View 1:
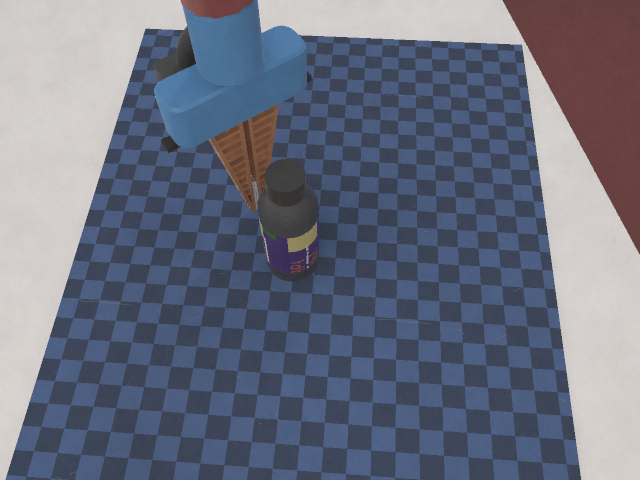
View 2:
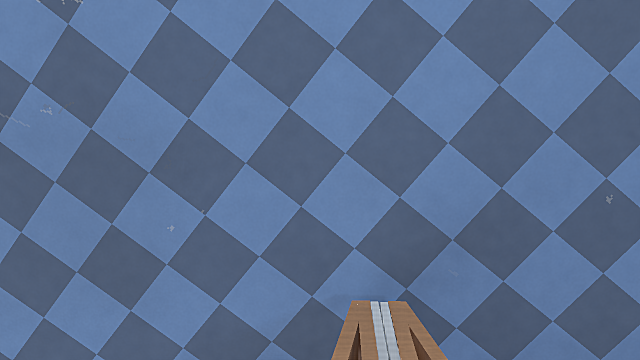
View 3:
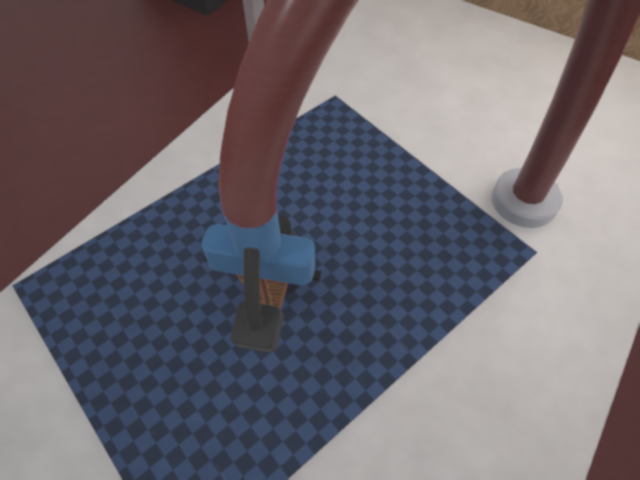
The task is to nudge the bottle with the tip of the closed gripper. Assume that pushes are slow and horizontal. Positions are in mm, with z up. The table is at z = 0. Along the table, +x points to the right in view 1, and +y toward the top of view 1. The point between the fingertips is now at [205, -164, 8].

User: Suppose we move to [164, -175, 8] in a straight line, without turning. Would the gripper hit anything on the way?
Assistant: No.
